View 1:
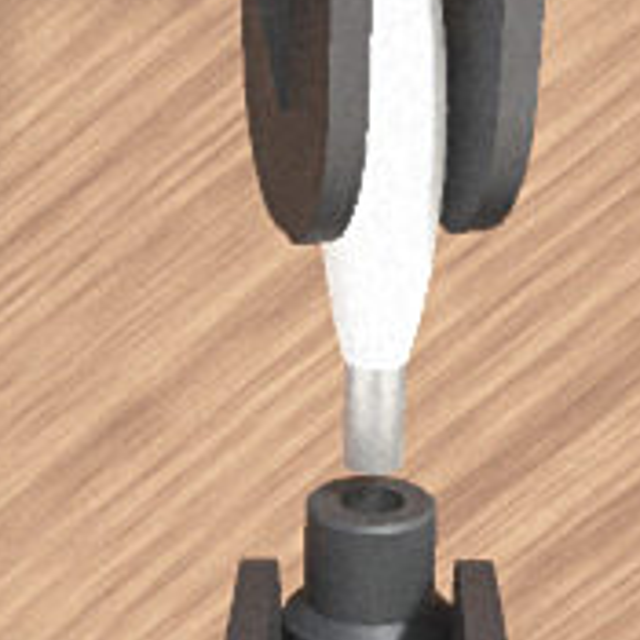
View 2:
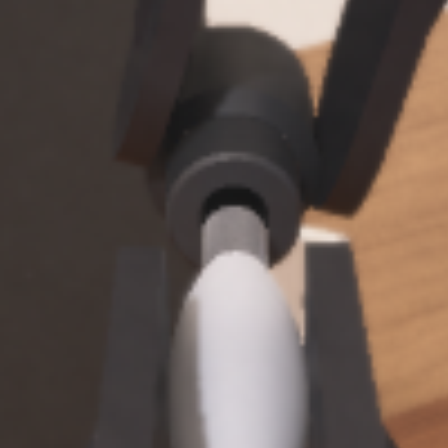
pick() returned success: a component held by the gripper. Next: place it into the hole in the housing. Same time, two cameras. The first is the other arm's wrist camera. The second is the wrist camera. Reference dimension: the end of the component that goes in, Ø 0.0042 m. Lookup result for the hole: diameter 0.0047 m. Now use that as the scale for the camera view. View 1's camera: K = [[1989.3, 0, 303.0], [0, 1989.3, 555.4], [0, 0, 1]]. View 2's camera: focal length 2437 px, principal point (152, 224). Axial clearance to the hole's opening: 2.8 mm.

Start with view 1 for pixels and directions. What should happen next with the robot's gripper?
It's lined up and straight, so guide it straight in.
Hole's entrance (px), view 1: (371, 499)
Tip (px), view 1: (372, 462)
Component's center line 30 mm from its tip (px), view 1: (384, 12)
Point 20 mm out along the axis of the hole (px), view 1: (379, 215)
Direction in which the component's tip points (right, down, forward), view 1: [-0.01, 0.90, 0.45]
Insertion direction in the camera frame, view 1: [-0.01, 0.90, 0.45]
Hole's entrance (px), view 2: (233, 218)
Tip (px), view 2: (234, 234)
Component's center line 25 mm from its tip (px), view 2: (238, 412)
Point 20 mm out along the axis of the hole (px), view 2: (237, 350)
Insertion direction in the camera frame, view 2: [0.02, -0.39, 0.92]
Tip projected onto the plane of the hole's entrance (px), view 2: (233, 218)
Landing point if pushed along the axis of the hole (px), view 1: (371, 499)
